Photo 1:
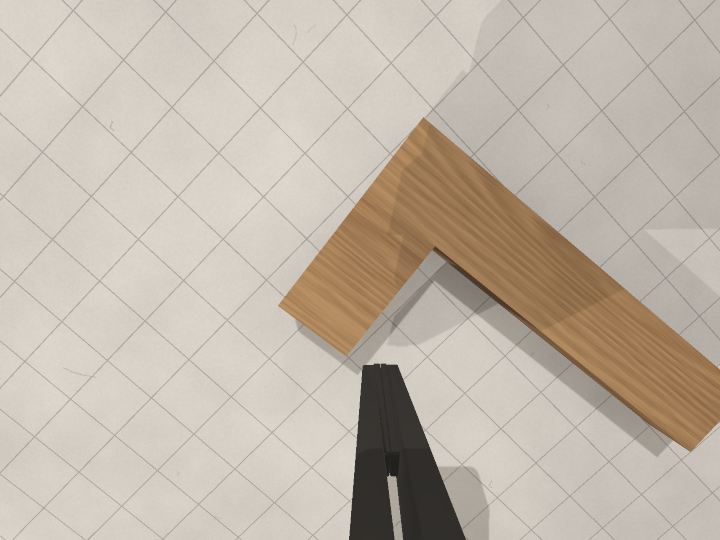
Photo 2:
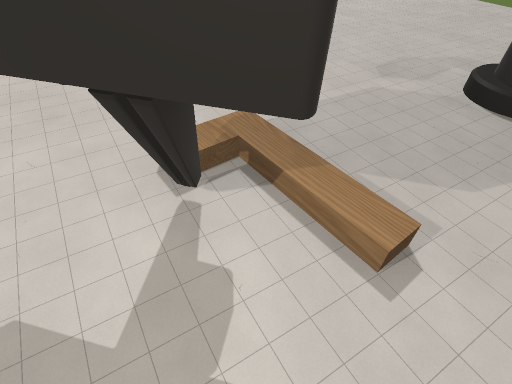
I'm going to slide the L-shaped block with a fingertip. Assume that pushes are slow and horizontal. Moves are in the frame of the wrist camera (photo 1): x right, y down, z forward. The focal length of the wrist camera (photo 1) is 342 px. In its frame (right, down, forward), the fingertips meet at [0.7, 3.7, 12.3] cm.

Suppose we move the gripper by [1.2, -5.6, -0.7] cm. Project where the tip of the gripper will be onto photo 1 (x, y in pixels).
[415, 214]

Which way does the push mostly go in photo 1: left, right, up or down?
up

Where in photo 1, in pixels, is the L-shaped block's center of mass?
[505, 287]

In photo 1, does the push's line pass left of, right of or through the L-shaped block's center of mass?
Left of it

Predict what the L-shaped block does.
It slides, and turns clockwise by about 20° (seen from above).
